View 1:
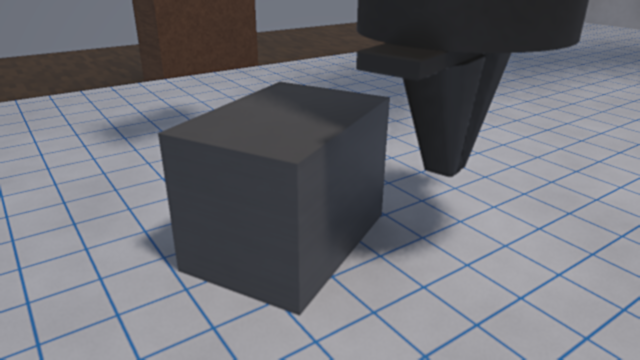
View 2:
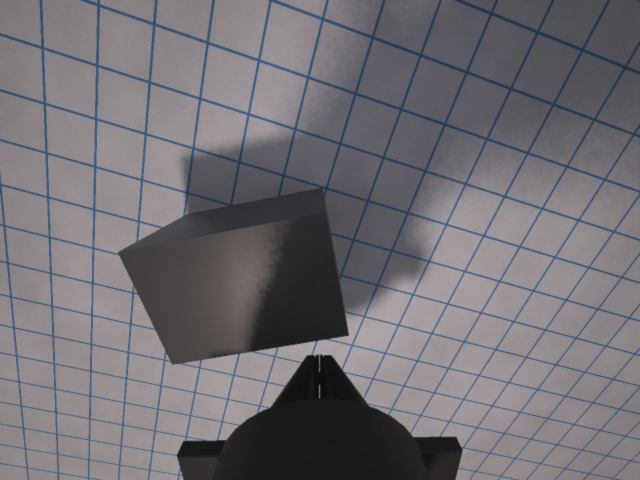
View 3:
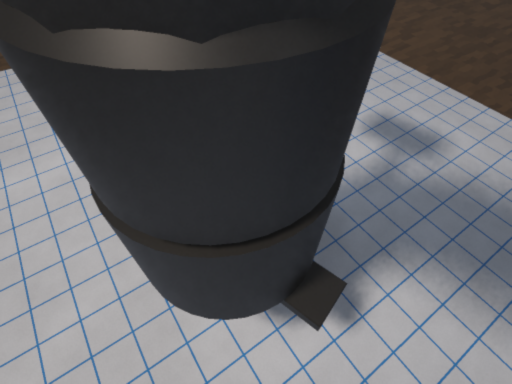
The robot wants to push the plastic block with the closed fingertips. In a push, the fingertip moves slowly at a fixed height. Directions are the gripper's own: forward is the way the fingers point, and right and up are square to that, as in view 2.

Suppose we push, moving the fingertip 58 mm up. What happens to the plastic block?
It slides, and turns counterclockwise by about 35° (seen from above).

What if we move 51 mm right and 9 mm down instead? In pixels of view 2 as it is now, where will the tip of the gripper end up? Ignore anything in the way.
(406, 372)
